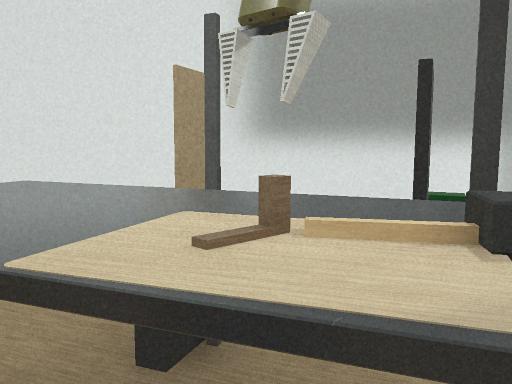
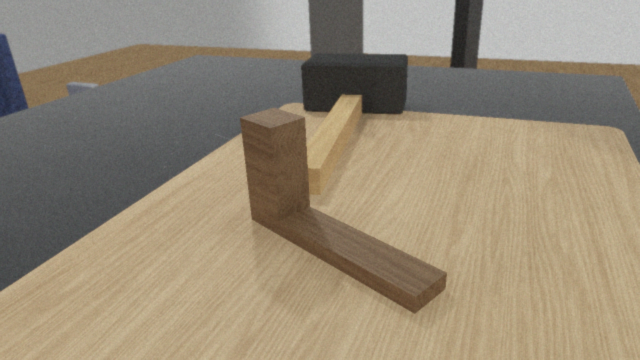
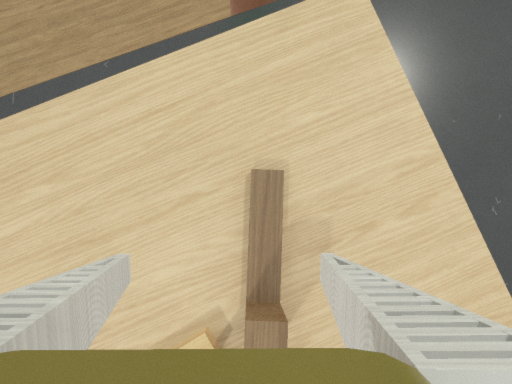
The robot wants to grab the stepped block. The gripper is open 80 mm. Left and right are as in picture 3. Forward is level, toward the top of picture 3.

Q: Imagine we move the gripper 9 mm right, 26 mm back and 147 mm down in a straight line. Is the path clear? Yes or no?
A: Yes
